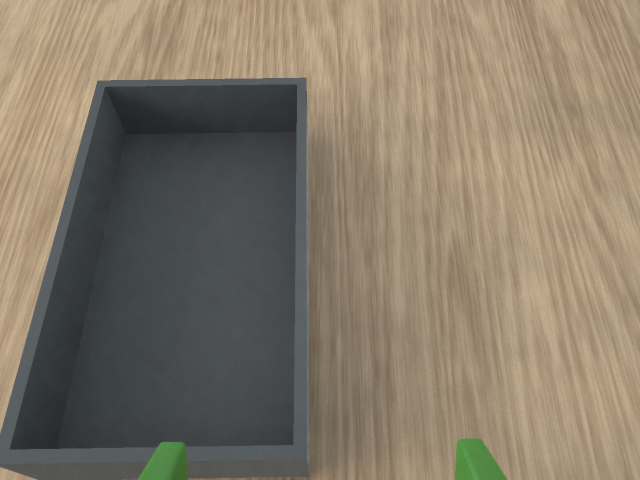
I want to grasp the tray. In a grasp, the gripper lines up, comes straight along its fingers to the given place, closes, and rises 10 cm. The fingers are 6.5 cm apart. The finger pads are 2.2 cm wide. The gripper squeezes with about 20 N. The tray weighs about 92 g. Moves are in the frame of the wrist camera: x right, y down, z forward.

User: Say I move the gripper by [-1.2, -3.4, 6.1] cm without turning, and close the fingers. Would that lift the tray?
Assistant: Yes

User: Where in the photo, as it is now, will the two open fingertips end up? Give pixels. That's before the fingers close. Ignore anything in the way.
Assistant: [195, 310] and [378, 308]
